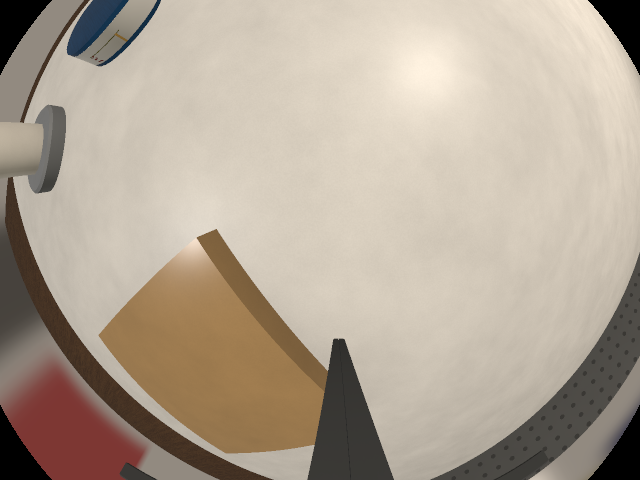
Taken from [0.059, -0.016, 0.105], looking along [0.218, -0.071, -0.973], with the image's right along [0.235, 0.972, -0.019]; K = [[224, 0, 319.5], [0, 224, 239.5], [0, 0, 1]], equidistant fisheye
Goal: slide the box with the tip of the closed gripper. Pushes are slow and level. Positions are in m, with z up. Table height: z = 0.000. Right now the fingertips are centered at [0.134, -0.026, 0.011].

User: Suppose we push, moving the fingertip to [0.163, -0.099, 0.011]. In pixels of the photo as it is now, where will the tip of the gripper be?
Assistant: [236, 385]

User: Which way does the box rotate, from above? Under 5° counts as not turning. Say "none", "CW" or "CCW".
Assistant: none

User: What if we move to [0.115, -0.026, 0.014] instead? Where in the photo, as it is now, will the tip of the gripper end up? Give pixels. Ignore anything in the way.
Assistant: [330, 314]

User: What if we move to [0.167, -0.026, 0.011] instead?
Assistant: [348, 379]

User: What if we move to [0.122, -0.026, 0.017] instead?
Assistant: [333, 329]
